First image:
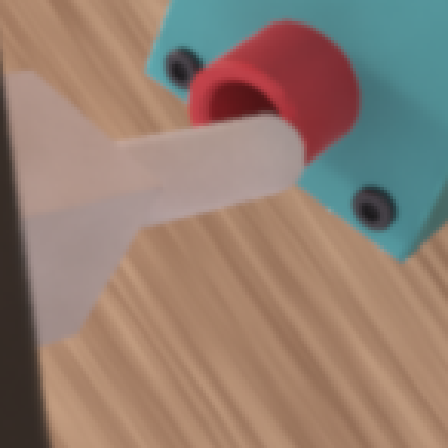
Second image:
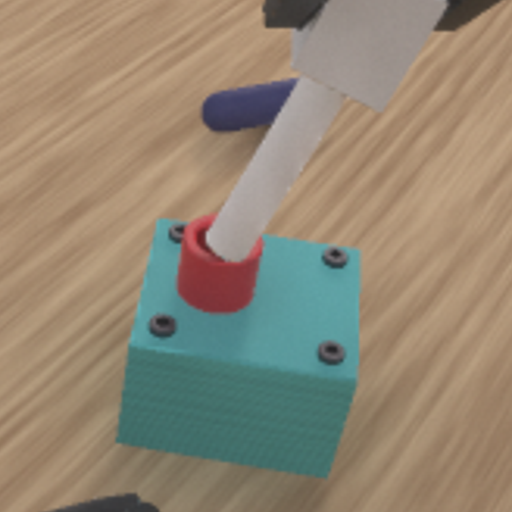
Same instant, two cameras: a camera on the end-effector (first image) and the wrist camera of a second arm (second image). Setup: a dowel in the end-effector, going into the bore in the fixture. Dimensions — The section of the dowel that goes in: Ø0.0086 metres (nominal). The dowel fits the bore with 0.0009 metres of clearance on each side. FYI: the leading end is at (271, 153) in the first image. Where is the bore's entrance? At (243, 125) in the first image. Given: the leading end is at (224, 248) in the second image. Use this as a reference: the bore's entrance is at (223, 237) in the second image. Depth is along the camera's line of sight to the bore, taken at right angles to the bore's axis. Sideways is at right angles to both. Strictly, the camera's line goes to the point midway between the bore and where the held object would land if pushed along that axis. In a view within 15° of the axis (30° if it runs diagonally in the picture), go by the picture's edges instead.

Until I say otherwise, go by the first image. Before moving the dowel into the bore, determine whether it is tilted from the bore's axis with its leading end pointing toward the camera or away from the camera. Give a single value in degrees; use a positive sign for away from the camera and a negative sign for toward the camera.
17
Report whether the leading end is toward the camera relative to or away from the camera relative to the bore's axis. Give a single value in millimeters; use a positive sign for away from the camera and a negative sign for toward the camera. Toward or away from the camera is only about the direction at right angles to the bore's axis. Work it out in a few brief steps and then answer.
The first image: leading end at (271, 153), bore at (243, 125)
The second image: leading end at (224, 248), bore at (223, 237)
Let g be the gap along the axis, d the offset away from the first image's camera, and s the offset downward in the first image
s ≈ 4.3 mm
In the first image it looks -0.7 mm out along the axis: 0.69 g + 0.72 d - 0.01 s = -0.7
In the second image it looks 0.5 mm across the axis (right is positive): -0.93 d - 0.36 s = 0.5
Solving: g = 1.3 mm, d = -2.2 mm
Final answer: -2.2
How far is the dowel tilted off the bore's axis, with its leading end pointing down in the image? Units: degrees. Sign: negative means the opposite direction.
12
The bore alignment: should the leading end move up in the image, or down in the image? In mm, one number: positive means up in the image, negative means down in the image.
4.3
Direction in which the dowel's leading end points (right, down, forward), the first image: [0.62, 0.01, 0.79]
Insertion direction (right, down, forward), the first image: [0.66, -0.32, 0.68]
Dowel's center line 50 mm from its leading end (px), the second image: (359, 27)
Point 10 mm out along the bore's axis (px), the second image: (230, 195)
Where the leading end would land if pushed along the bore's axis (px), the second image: (223, 254)
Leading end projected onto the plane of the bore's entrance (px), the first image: (278, 148)
